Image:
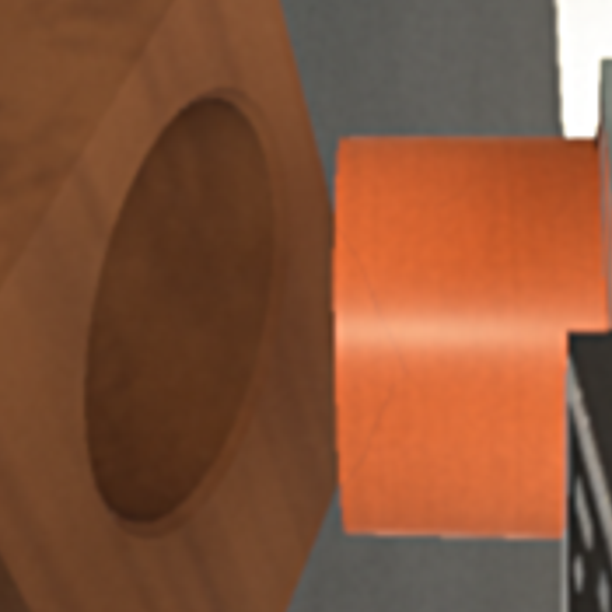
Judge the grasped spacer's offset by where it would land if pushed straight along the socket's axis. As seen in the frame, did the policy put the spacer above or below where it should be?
Above

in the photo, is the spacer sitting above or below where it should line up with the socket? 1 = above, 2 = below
1

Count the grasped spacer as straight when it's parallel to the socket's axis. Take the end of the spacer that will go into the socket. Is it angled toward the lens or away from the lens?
Toward the lens

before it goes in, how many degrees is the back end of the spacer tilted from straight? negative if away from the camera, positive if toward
-17°

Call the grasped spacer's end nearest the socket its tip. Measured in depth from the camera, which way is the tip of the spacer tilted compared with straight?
Toward the camera

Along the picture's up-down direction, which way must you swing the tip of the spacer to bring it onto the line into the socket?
Upward

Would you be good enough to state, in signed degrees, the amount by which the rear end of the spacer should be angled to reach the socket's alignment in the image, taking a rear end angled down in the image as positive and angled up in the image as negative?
+12°

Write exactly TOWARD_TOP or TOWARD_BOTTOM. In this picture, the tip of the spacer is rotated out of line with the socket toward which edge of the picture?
TOWARD_BOTTOM

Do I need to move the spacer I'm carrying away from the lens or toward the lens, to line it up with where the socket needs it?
I need to move it toward the lens.

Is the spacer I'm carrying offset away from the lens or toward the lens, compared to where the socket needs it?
It's offset away from the lens.
